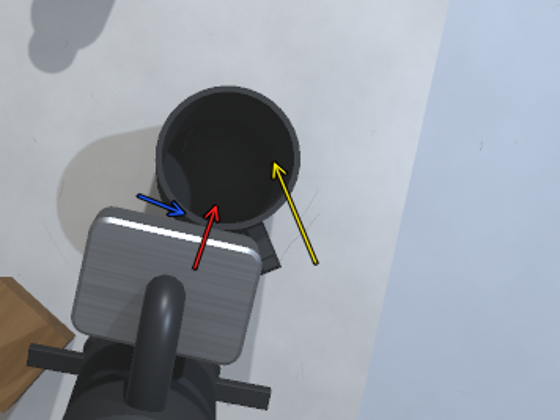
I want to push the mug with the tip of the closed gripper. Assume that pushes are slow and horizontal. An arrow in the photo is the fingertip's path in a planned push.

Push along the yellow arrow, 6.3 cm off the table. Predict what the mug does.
It slides, and turns counterclockwise by about 20° (seen from above).

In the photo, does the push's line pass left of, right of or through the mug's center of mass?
Right of it

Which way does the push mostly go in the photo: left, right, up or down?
up
